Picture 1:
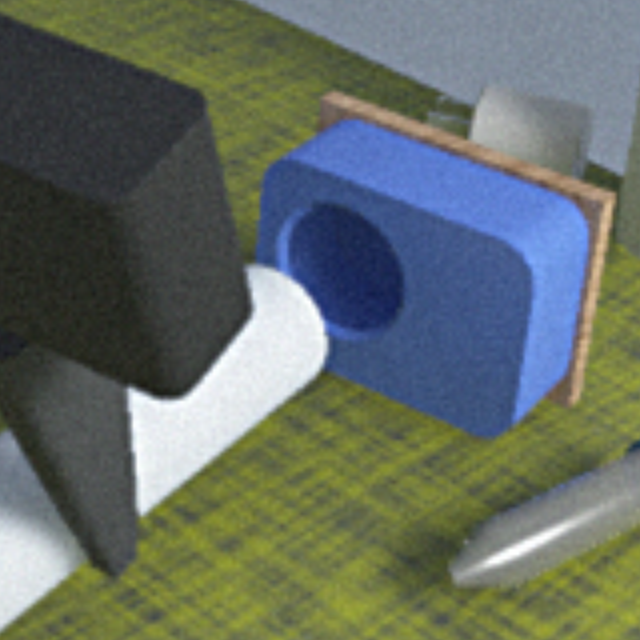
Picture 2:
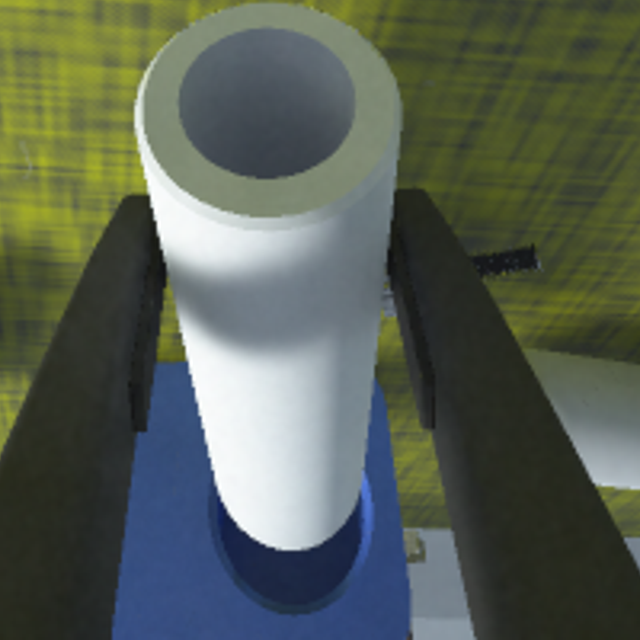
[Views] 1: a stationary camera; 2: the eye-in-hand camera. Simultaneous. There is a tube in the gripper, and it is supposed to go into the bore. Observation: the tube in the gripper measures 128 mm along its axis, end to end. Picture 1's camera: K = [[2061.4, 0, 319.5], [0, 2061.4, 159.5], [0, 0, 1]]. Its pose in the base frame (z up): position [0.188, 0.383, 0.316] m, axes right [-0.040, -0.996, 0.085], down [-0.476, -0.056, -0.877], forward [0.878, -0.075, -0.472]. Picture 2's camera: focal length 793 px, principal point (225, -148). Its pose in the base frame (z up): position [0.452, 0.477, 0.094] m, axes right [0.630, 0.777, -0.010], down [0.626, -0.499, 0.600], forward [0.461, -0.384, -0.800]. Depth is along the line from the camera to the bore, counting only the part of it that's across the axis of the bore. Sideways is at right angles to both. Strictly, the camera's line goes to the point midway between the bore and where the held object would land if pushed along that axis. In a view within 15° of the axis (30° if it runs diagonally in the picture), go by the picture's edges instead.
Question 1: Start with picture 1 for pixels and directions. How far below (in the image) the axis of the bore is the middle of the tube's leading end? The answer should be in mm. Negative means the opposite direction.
0.6
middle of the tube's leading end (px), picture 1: (270, 326)
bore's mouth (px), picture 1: (340, 272)
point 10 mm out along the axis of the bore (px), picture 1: (319, 287)
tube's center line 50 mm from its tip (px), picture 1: (150, 416)
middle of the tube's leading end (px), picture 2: (287, 452)
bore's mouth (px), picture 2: (289, 503)
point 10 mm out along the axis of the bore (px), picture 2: (289, 490)
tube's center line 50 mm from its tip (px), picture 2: (282, 358)
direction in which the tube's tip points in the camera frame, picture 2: [0.07, 0.80, 0.60]
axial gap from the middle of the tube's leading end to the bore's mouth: 32.5 mm
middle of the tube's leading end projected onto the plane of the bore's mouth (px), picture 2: (289, 498)
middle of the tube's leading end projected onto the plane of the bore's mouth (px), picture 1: (339, 275)
